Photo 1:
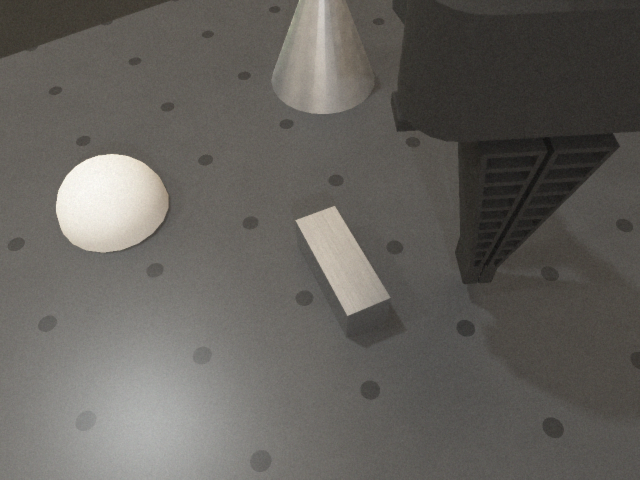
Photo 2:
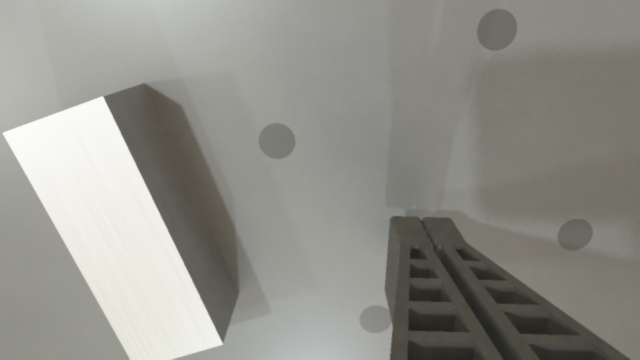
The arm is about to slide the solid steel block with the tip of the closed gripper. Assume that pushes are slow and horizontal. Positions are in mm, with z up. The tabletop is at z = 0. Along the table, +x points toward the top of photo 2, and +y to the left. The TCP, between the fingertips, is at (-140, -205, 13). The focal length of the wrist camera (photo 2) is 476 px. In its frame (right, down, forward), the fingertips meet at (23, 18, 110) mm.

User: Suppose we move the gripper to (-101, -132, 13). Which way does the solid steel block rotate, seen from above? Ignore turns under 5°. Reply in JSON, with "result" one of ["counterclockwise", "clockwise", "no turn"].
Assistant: {"result": "counterclockwise"}

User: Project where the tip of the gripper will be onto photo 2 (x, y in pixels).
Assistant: (81, 86)

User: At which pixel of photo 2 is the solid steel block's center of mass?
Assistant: (140, 225)
